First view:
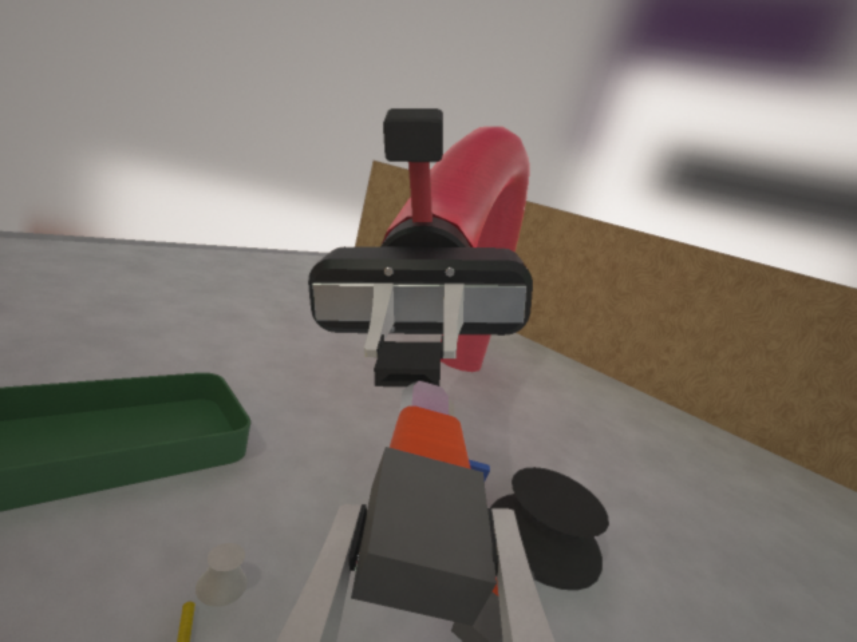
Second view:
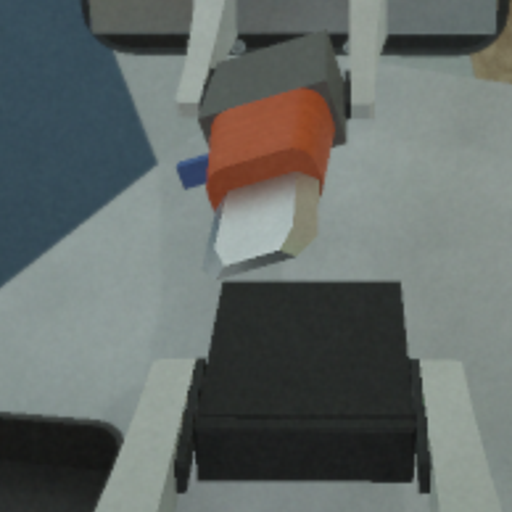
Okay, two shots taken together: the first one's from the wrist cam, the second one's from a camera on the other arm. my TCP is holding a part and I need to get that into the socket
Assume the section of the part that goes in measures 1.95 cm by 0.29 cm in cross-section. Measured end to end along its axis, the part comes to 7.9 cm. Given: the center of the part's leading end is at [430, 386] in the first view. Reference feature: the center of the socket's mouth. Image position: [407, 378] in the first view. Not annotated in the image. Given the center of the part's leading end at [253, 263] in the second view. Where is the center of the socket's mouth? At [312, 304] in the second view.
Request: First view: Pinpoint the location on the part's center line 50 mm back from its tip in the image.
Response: [426, 487]
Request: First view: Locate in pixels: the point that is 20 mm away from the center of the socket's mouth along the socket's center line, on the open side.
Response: [402, 405]
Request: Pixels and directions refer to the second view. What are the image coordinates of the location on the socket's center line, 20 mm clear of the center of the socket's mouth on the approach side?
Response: [315, 224]
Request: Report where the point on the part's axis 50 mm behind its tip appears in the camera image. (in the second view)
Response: [273, 125]
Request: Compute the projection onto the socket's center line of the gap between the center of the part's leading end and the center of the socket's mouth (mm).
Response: 8.1 mm
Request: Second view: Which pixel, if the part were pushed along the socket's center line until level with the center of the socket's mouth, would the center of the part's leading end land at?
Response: [248, 298]
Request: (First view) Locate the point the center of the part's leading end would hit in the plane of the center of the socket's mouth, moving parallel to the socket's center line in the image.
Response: [430, 376]
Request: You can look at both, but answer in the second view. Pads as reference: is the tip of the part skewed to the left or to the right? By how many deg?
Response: Right, 1.1°
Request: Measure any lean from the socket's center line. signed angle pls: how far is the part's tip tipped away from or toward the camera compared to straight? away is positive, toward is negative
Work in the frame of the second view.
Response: -3.5°
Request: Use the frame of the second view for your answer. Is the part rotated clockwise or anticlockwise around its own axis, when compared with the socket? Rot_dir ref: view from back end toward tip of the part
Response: Clockwise
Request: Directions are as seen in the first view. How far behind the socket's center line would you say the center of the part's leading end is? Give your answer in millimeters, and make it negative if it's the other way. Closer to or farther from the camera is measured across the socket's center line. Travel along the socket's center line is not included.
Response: -2.0
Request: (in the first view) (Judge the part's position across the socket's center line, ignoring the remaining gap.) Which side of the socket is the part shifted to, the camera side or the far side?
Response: The camera side, 2.0 mm.
